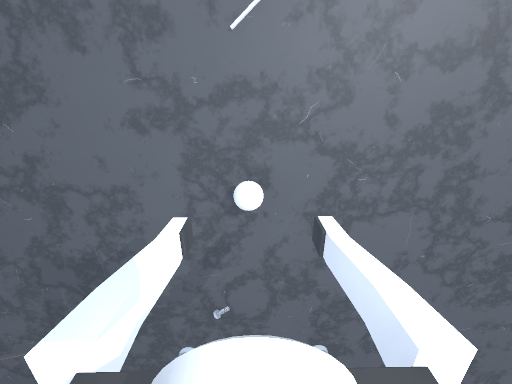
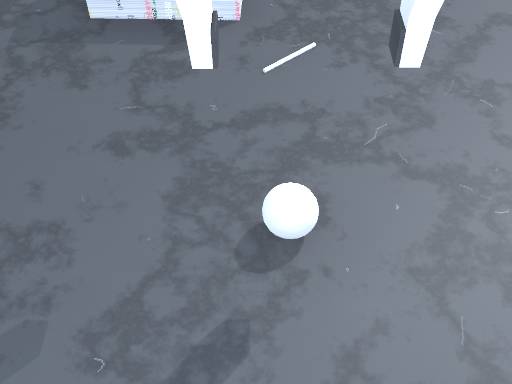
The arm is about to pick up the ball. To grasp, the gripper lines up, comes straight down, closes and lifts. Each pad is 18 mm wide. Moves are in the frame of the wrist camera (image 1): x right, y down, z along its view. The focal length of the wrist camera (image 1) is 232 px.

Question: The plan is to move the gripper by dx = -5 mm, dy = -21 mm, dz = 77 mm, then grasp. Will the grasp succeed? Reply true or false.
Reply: false

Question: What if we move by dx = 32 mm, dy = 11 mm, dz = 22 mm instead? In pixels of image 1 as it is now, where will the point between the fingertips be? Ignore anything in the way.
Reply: (294, 237)
